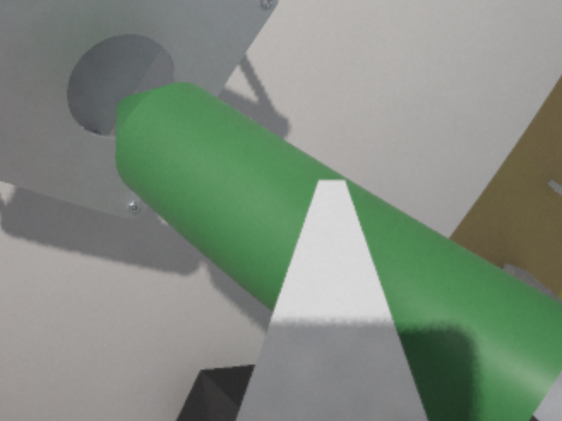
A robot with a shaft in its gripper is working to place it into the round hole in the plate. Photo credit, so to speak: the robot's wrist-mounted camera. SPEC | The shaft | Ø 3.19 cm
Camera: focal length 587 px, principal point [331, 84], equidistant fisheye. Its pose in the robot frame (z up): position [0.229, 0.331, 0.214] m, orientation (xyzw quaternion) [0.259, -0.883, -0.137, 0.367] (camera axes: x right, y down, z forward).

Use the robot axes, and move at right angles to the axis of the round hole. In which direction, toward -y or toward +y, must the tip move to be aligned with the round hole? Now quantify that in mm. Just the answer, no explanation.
-y, 2 mm

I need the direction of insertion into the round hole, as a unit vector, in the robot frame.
[0.00, 0.00, -1.00]

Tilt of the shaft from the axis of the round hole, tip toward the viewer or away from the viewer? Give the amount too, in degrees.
Toward, 7°

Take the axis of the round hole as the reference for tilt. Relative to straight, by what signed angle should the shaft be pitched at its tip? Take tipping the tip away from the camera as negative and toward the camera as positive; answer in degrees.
-7°

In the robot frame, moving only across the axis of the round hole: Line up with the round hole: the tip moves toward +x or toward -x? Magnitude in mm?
-x, 1 mm

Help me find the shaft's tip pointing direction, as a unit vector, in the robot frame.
[0.21, 0.13, -0.97]

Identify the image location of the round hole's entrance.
[122, 88]

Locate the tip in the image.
[128, 108]

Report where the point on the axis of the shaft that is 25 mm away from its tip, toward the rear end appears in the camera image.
[181, 150]

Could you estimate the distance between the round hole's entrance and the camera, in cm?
17.3 cm

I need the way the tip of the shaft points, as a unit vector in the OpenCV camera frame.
[-0.75, -0.39, 0.53]

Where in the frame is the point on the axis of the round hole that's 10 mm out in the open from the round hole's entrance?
[133, 104]

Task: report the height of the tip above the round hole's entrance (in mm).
10 mm

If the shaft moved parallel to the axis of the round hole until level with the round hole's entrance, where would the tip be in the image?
[118, 92]

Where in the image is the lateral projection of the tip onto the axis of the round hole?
[133, 104]
